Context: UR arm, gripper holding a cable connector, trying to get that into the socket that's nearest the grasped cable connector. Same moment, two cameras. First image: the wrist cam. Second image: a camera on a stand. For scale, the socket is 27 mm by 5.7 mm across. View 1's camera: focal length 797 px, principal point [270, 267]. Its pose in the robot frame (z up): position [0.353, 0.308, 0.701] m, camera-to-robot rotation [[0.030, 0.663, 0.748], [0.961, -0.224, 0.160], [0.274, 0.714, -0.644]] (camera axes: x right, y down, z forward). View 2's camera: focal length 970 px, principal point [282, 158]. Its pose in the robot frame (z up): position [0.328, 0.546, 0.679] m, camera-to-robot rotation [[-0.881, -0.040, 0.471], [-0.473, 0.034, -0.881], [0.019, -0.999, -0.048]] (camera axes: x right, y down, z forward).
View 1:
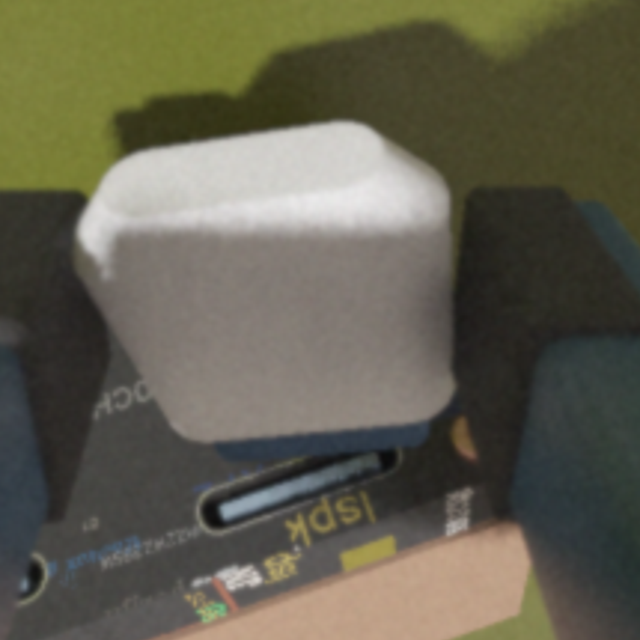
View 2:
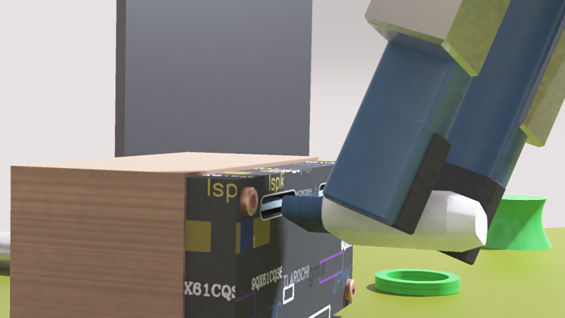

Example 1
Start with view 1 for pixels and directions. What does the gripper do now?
Roll the cable connector 16° counterclockwise, as seen from its back end. Move the cable connector 4.4 mm left and 2.0 mm towards the camera. Then guide it straight in.
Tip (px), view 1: [320, 435]
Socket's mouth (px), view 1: [299, 482]
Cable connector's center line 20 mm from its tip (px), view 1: [294, 349]
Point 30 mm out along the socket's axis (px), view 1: [257, 357]
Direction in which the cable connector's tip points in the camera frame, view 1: [0.19, 0.62, 0.76]
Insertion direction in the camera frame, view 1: [0.17, 0.62, 0.76]
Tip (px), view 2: [296, 214]
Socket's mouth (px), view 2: [279, 204]
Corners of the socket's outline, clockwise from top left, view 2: [260, 197], [295, 190], [295, 210], [260, 220]
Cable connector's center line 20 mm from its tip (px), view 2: [372, 218]
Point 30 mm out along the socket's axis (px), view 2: [390, 210]
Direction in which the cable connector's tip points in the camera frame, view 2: [-0.95, -0.03, 0.32]
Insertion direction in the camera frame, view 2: [-0.94, -0.03, 0.34]
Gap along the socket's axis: 6.6 mm
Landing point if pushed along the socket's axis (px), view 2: [273, 212]
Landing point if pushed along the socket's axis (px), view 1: [326, 458]

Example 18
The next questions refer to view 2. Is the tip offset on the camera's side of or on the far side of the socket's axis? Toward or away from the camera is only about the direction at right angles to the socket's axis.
Camera's side

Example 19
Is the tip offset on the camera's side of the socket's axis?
Yes
